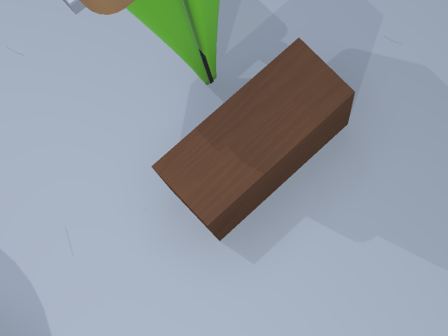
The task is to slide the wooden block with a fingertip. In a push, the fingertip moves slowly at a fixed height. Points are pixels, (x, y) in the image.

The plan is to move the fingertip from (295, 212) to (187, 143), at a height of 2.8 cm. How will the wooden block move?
It slides, and turns clockwise by about 40° (seen from above).
